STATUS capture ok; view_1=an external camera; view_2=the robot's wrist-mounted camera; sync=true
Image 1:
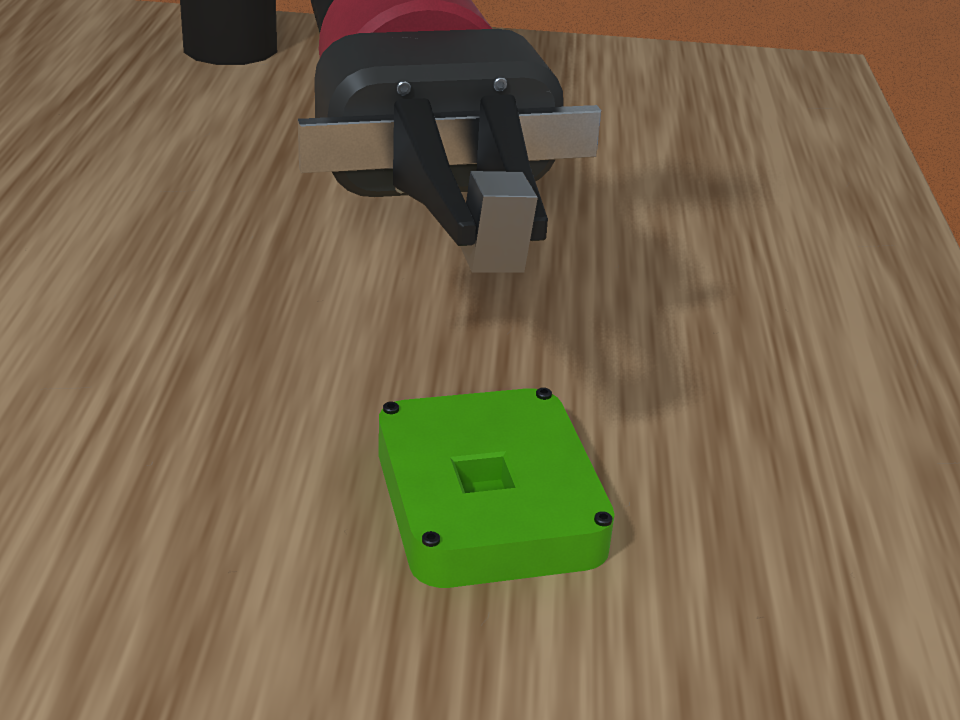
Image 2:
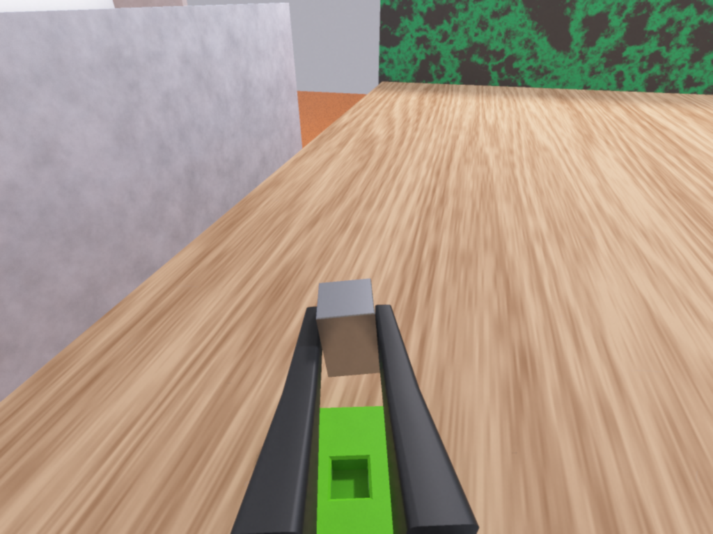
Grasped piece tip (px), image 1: (491, 259)
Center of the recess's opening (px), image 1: (484, 471)
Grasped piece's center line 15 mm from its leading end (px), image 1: (498, 217)
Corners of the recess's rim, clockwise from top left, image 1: (454, 458), (503, 453), (516, 485), (465, 490)
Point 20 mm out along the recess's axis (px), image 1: (488, 426)
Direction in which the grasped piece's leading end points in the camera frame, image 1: [-0.13, 0.83, 0.54]
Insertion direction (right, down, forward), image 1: [-0.05, 0.83, 0.56]
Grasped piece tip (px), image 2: (353, 355)
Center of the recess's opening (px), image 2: (349, 476)
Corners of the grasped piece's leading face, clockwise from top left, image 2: (329, 339), (375, 335), (379, 373), (328, 377)
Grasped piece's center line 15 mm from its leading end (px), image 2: (348, 324)
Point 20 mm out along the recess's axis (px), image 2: (348, 455)
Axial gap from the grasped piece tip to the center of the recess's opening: 85.8 mm
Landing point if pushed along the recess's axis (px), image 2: (355, 476)
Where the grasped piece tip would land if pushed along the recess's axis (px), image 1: (477, 472)

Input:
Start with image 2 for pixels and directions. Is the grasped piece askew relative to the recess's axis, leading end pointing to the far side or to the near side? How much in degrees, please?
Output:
0.4° to the near side

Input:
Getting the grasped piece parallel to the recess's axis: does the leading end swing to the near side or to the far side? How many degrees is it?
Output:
0.4° to the far side

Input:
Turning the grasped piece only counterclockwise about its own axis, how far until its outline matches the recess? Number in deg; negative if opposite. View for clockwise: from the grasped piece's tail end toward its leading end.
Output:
-0.2

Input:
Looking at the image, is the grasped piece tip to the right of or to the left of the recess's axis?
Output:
Right

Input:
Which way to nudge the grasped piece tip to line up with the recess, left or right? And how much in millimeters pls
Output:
2.8 mm left

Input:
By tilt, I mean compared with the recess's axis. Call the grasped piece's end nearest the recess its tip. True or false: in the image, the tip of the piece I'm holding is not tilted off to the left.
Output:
True

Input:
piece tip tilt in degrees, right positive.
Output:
4.7
